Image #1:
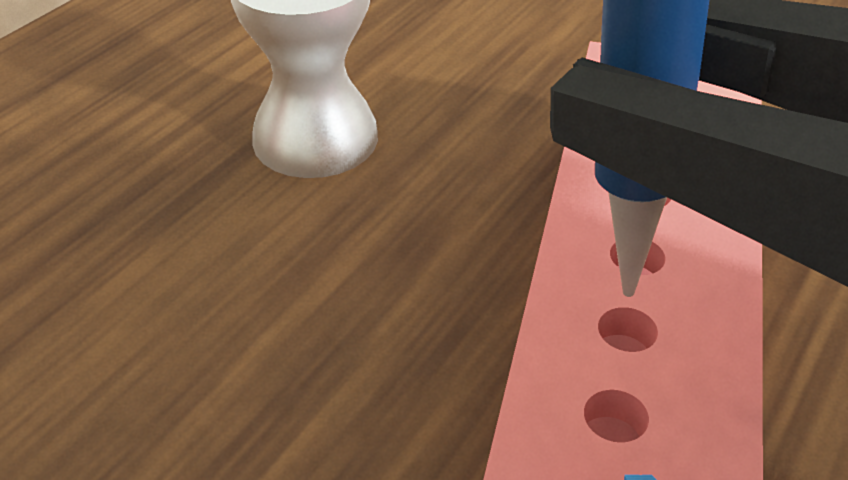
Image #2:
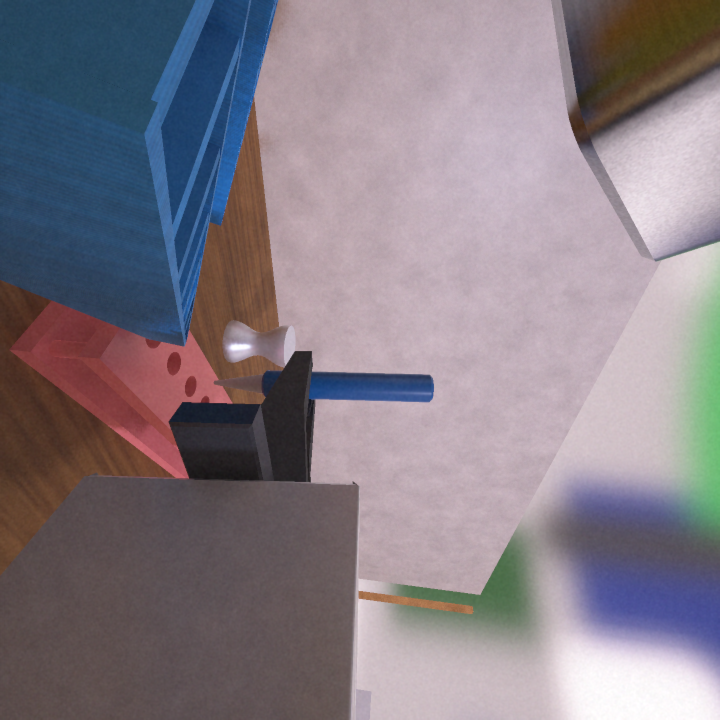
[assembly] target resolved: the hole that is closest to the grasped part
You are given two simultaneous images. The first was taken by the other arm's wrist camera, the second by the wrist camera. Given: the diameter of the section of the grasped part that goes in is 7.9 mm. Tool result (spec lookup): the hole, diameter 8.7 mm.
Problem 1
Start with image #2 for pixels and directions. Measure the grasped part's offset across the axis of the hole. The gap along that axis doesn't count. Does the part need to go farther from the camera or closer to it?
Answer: Farther from the camera, by 2 mm.

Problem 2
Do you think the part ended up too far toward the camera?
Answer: Yes

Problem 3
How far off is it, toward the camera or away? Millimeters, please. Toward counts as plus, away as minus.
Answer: +2 mm

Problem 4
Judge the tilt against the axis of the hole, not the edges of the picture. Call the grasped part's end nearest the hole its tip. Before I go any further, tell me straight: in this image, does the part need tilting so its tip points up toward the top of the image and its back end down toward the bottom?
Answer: Yes

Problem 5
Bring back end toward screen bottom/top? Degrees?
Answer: Toward screen bottom, 4.1°

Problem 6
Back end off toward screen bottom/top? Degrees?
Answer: Toward screen top, 4.1°

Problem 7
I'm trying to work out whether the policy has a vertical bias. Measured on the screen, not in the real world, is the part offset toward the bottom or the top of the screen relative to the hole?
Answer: Top

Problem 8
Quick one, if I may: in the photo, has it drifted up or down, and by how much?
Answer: Up, 2 mm

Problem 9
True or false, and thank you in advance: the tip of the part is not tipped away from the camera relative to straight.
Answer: True
